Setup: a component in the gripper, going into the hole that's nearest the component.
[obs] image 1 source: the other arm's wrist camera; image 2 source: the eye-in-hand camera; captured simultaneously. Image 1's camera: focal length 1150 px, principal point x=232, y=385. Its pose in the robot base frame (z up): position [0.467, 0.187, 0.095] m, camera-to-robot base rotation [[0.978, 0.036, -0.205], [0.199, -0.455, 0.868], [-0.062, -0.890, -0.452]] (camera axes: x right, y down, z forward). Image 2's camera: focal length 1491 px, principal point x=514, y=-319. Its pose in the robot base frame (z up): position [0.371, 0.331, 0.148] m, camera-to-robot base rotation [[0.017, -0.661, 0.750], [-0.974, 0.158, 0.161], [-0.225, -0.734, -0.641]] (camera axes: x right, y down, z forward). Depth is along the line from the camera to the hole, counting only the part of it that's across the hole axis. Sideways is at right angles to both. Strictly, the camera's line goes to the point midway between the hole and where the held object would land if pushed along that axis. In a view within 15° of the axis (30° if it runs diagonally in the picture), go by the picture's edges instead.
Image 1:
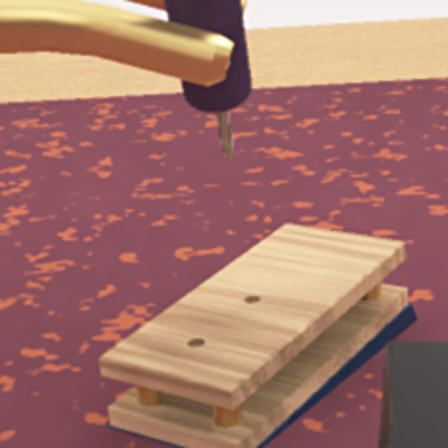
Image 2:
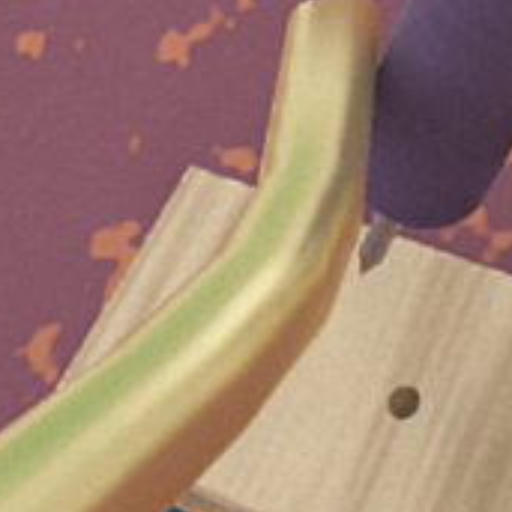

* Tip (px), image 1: x=230, y=160
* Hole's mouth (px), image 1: x=252, y=299
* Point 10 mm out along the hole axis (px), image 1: x=246, y=248
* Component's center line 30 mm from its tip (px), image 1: x=205, y=16
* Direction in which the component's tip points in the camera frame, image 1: [0.11, 0.52, 0.84]
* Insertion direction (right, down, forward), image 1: [0.10, 0.86, 0.50]
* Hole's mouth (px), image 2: x=404, y=402
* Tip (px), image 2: x=361, y=273
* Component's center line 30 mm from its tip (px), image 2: x=476, y=47
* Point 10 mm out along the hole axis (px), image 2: x=379, y=356
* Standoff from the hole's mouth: 26.8 mm
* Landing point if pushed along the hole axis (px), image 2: x=429, y=408
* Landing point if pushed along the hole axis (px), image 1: x=245, y=305
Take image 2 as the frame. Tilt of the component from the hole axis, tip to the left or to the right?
Left
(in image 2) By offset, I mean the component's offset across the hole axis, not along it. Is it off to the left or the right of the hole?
right
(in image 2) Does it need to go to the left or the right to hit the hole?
left
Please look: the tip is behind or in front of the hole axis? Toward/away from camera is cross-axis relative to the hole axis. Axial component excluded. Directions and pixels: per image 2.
In front
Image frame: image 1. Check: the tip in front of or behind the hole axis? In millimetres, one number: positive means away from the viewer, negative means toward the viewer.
-2.2
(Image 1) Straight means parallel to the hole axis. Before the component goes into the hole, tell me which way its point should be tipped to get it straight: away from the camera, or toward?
Toward
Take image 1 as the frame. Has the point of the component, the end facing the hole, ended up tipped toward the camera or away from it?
Away from it
